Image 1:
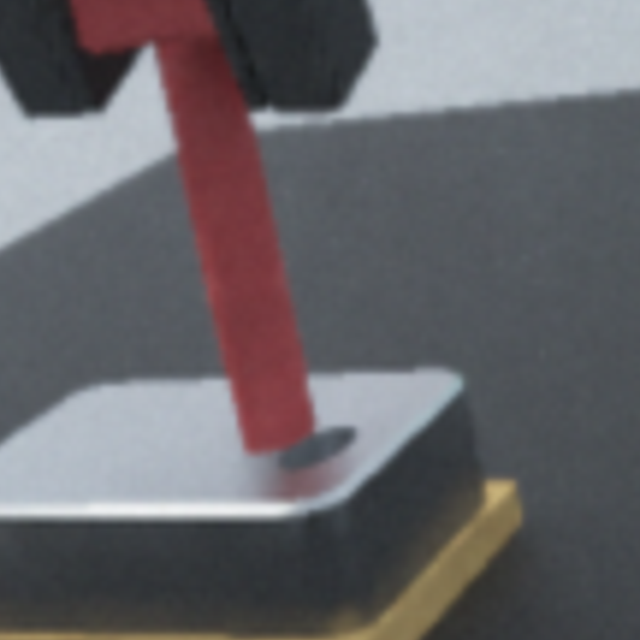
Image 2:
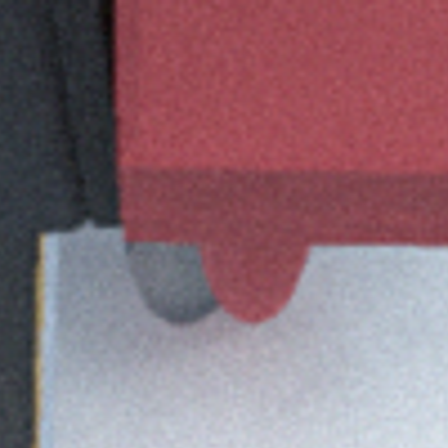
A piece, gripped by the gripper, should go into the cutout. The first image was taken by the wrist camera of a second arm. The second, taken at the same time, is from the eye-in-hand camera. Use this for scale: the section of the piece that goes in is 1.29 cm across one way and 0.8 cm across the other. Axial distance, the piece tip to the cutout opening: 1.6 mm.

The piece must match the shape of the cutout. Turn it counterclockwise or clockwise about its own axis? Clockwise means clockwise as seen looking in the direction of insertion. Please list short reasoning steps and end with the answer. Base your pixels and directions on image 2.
Across its tip, its midline runs from [198, 232] to [306, 234]
Matched to the cutout, that would run from [198, 230] to [306, 237]
So it's rolled about 3° counterclockwise
Answer: Clockwise
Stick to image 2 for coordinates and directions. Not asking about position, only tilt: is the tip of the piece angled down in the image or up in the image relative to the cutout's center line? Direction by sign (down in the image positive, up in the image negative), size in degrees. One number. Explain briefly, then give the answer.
Tip at [252, 233]
50 mm back along its center line: [289, 72]
If it were straight, that would be at [292, 11]
The difference has a component of 60.7 px down in the image
At about 19.39 px/mm, that's 60.7 / 19.39 = 3.1 mm
Its top leans asin(3.1 / 50) = 4° that way, so its tip points up in the image
Answer: -4
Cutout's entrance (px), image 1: [318, 447]
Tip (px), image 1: [280, 436]
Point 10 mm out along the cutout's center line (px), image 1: [299, 371]
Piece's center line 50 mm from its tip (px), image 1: [191, 30]
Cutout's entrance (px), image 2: [182, 233]
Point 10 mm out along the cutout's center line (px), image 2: [184, 199]
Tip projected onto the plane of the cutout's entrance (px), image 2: [251, 238]
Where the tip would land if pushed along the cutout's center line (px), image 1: [283, 447]
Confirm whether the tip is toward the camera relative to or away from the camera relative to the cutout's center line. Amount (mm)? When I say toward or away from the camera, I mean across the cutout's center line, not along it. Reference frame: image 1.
Away, 2.9 mm
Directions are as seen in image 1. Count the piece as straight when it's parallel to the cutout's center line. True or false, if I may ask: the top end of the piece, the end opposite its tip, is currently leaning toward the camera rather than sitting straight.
False
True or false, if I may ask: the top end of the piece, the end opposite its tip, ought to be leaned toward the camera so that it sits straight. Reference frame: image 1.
True
